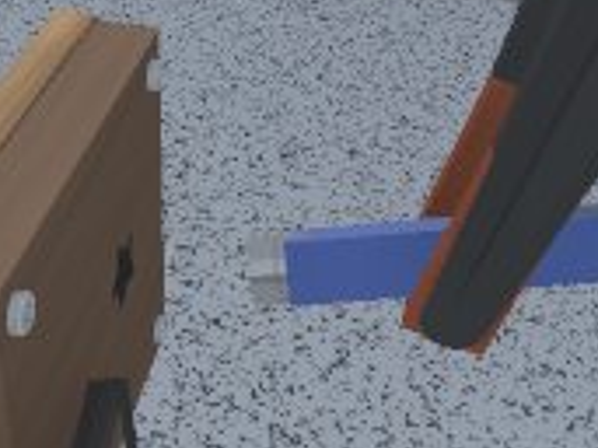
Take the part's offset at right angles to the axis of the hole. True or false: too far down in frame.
False

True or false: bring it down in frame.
True

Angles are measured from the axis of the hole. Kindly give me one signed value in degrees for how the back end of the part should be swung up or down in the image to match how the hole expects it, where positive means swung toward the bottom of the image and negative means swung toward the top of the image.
+12°
